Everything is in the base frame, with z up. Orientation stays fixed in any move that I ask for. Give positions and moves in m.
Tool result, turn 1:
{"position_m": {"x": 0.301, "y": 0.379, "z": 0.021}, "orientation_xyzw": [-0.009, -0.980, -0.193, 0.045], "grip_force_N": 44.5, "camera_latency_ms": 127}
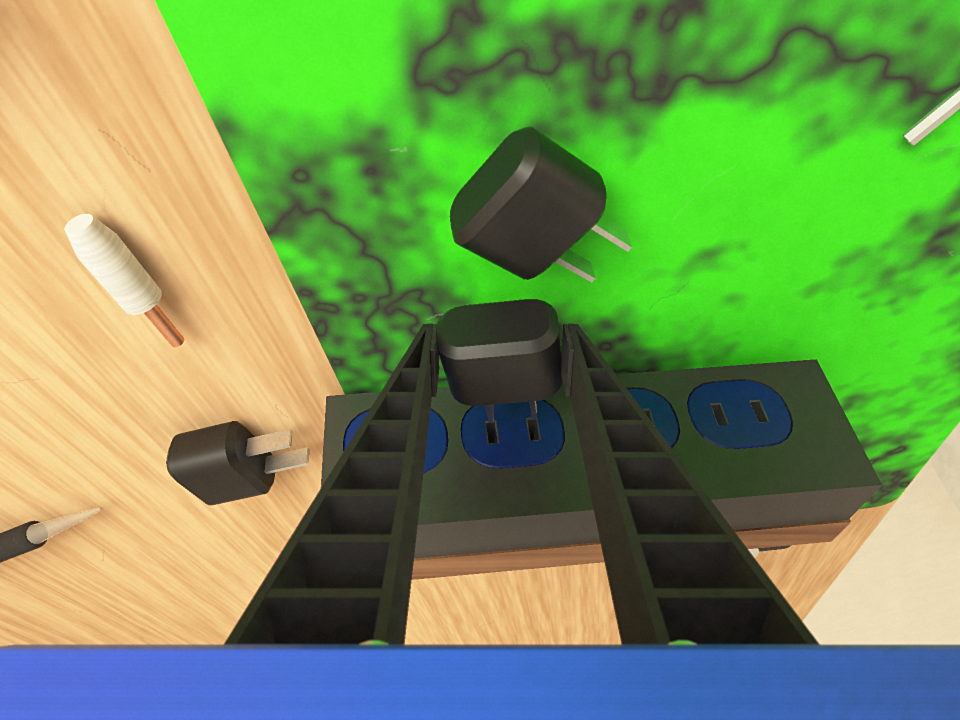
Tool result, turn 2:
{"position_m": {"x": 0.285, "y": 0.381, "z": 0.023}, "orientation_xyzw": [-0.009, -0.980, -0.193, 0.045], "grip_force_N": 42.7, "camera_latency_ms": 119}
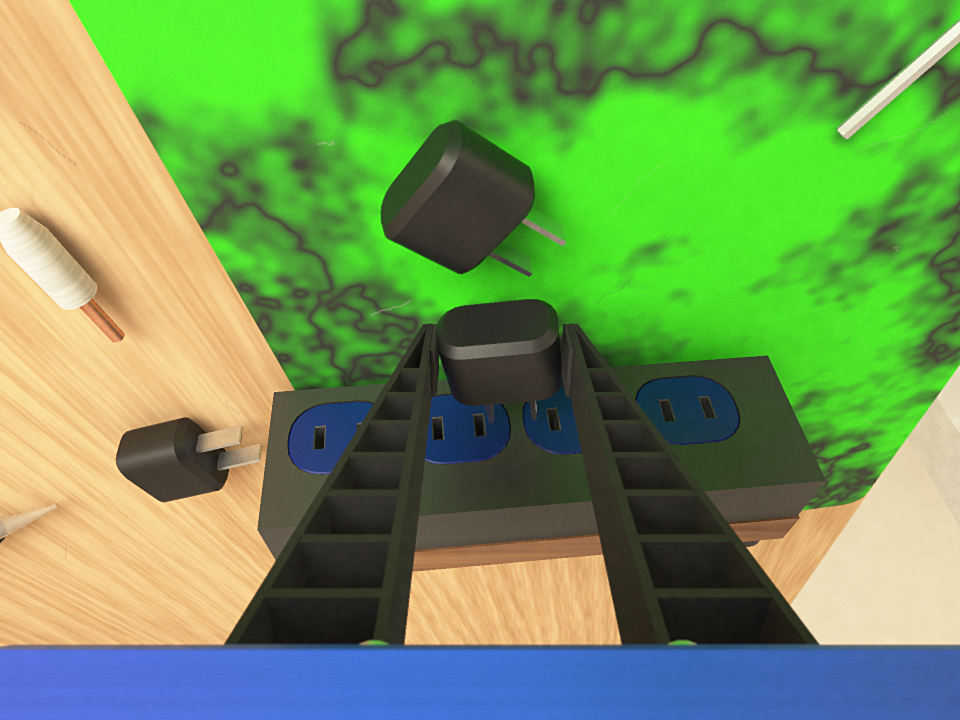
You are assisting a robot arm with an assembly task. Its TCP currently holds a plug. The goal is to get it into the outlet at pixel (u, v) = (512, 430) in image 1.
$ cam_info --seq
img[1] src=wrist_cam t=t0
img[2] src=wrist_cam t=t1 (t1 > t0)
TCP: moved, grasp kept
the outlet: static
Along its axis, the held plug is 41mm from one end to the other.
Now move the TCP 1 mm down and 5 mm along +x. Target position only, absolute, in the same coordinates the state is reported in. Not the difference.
{"x": 0.290, "y": 0.381, "z": 0.022}
